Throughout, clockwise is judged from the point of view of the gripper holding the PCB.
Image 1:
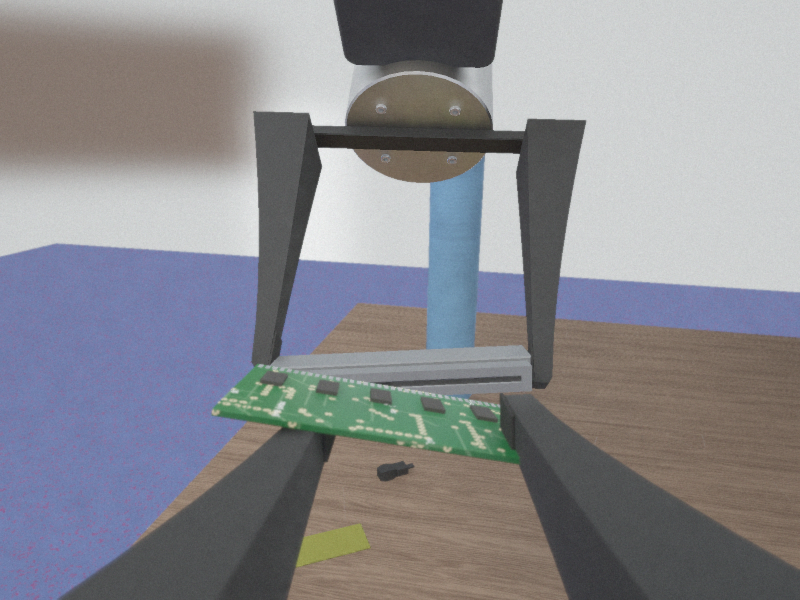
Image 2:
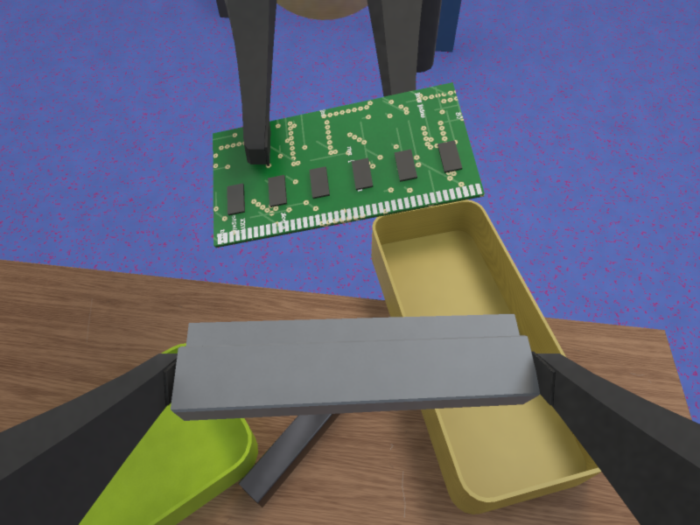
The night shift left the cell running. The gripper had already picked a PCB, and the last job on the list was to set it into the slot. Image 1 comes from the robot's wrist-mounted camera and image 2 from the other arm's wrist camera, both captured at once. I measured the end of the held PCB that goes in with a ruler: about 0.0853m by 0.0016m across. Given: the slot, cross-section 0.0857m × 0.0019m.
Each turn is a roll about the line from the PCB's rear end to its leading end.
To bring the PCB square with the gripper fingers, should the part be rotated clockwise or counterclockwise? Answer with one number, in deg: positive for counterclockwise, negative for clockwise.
13.5
